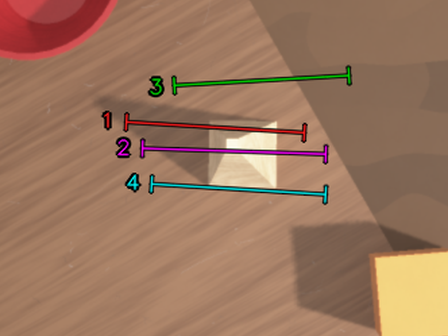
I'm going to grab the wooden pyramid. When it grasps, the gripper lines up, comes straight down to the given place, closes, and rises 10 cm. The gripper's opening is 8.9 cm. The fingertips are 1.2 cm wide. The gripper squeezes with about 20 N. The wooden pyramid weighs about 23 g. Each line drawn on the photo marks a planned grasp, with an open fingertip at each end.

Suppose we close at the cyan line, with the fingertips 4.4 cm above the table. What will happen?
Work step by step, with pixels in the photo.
Open fingertips: (151, 183) and (325, 194)
Way in: clear.
Between the pads: nothing. They close 0.6 cm to the side of it.
Answer: The fingers miss it, and close on air.
